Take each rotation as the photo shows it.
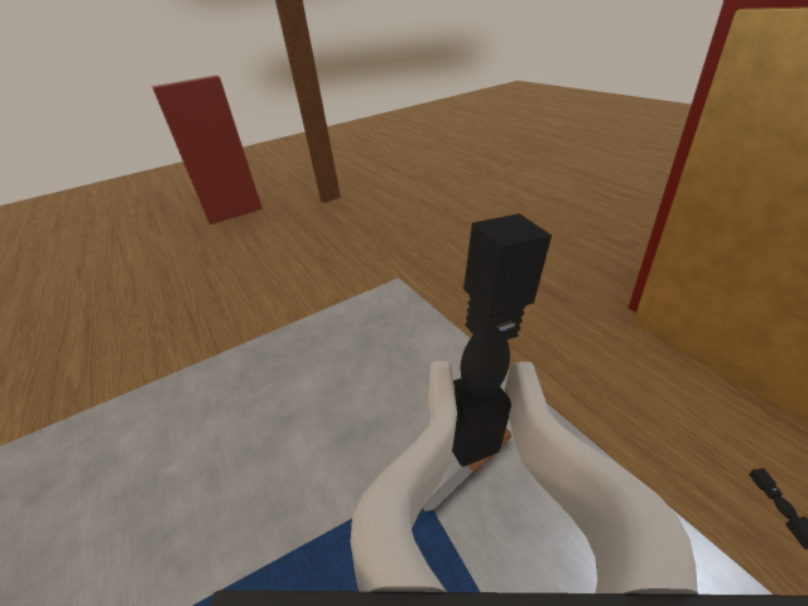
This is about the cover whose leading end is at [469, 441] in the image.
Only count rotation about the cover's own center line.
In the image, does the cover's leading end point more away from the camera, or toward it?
away
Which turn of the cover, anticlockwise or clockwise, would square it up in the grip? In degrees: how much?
24 degrees clockwise
